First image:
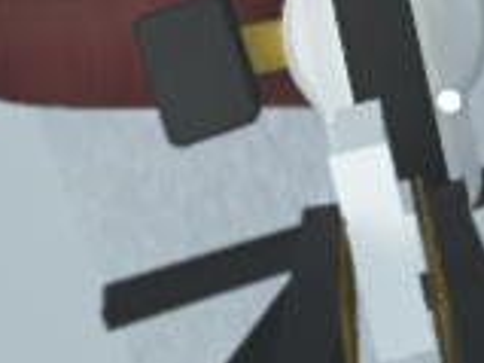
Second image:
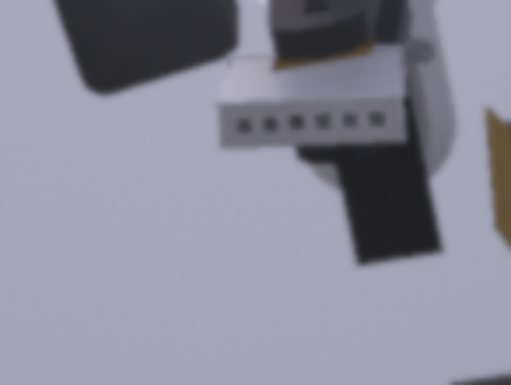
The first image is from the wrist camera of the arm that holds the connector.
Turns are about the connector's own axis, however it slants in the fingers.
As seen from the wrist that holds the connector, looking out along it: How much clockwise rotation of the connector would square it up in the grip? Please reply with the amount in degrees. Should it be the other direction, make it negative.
7

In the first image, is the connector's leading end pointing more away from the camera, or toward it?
Away

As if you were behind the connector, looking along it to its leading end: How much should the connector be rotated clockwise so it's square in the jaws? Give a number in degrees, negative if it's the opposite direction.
7
